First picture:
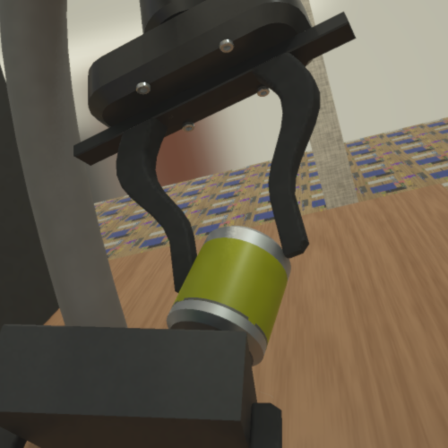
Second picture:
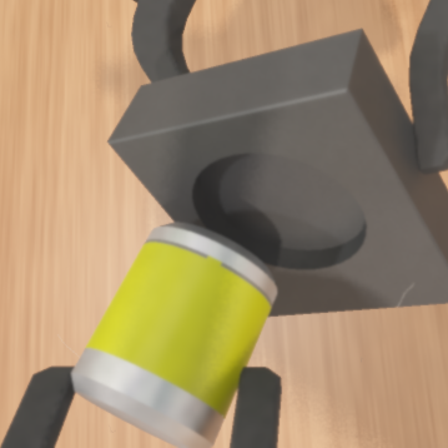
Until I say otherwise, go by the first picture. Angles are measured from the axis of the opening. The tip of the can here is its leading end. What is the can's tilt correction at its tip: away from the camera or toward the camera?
The tip needs 4° away from the camera.
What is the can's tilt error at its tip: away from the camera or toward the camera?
The tip is off by 4° toward the camera.
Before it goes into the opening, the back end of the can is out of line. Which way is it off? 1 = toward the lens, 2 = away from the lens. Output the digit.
2
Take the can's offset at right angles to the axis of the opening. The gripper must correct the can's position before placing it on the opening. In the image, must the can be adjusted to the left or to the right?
To the left
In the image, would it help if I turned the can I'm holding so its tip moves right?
Yes
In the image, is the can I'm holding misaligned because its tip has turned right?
No
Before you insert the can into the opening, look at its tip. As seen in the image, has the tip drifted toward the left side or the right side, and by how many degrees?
The left side, 16 degrees
